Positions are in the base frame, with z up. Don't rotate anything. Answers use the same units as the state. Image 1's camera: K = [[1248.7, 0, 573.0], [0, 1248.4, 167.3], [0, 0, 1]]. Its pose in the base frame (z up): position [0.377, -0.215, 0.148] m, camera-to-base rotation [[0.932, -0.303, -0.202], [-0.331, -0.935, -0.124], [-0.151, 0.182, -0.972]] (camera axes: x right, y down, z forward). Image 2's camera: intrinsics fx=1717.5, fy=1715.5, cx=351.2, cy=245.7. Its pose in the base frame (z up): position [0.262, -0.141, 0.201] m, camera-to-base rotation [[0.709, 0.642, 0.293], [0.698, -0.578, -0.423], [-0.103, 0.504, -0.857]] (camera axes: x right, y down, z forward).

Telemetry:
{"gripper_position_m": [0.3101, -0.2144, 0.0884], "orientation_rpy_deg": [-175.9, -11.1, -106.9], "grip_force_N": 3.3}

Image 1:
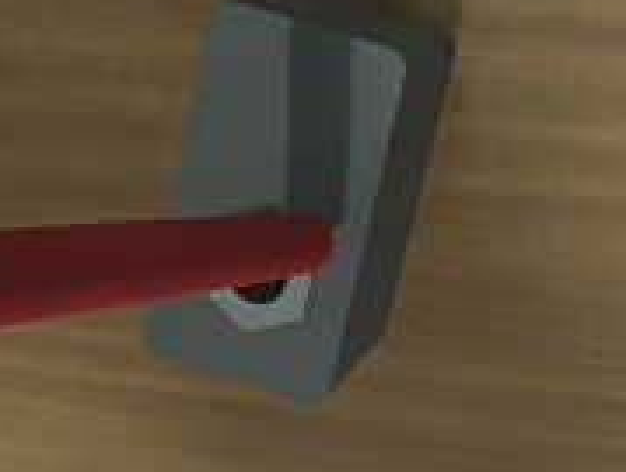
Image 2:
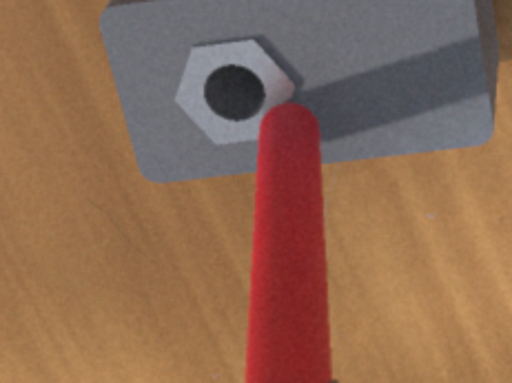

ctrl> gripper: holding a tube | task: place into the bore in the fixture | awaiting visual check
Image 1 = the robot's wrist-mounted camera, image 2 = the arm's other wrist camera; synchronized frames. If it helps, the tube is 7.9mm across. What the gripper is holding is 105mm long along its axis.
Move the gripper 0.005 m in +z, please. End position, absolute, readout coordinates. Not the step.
[0.3101, -0.2144, 0.0934]
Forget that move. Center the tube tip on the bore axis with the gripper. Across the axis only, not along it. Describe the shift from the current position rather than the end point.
[-0.0082, -0.0021, 0.0000]
